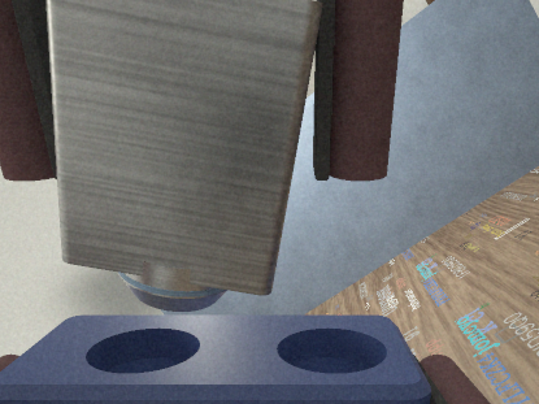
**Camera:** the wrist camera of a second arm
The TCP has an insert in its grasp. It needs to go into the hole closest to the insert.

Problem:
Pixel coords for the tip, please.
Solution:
[177, 289]
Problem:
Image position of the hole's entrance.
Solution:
[144, 348]
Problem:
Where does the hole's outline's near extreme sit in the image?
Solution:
[144, 372]
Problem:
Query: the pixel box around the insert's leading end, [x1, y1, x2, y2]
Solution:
[132, 270, 219, 311]
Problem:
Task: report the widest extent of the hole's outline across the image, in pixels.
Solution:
115 px
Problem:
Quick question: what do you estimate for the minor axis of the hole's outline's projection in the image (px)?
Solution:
43 px
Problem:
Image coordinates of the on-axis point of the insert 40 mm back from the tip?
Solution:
[191, 81]
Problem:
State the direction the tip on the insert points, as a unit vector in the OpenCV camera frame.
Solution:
[-0.18, 0.85, 0.49]
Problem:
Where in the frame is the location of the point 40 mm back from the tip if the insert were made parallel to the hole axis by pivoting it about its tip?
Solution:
[159, 77]
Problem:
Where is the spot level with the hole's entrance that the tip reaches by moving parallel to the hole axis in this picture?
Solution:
[182, 352]
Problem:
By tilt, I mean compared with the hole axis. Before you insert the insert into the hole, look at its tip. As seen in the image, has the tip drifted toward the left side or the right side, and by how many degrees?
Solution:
The left side, 7 degrees
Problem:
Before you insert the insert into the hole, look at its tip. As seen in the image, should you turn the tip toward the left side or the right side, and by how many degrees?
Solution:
The right side, 7 degrees
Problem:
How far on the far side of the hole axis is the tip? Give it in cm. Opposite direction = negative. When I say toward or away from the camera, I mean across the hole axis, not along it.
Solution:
-0.44
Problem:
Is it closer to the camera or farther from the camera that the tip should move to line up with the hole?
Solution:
farther
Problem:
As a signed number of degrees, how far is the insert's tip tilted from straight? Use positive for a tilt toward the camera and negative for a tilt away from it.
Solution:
-13°
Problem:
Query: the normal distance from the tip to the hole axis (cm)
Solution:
0.90 cm
